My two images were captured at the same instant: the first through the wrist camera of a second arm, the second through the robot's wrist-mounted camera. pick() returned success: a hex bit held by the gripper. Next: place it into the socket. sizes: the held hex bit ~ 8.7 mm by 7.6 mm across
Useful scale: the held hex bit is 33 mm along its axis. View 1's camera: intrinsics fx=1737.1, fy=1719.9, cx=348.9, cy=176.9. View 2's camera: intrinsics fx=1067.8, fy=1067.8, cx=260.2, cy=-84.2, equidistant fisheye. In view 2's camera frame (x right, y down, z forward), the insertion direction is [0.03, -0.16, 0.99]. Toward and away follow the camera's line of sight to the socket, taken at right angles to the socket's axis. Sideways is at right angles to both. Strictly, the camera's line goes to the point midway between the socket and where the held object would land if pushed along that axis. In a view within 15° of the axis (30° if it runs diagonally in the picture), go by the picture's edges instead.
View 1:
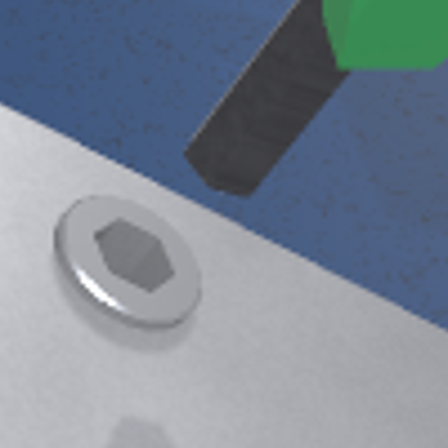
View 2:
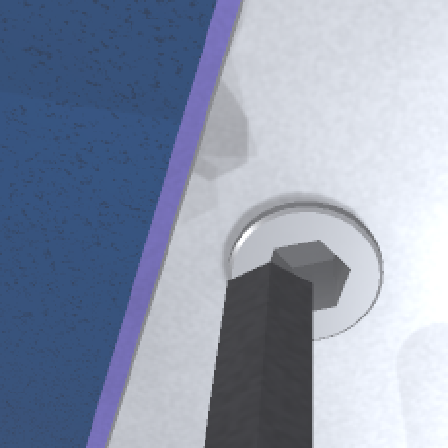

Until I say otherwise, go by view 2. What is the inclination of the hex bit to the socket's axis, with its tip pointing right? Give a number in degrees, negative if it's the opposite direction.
0
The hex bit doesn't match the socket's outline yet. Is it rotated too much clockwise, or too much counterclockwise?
It's rotated too much counterclockwise.
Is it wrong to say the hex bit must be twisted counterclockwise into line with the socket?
Yes
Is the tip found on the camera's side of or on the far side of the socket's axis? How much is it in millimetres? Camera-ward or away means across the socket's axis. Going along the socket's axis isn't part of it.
4 mm to the camera's side
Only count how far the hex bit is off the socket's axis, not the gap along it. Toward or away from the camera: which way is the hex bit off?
Toward the camera
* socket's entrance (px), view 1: (134, 254)
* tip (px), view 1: (219, 168)
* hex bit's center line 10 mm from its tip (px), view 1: (273, 99)
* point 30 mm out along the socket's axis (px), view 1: (305, 48)
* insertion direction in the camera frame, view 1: [-0.57, 0.63, 0.53]
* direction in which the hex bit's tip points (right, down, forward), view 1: [-0.54, 0.65, 0.54]
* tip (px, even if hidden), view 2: (269, 299)
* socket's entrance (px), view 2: (305, 278)
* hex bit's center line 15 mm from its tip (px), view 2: (263, 397)
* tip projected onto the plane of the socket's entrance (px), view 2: (272, 245)
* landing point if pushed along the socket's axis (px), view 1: (162, 237)
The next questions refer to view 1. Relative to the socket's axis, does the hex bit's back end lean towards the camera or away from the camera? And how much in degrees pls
1° towards
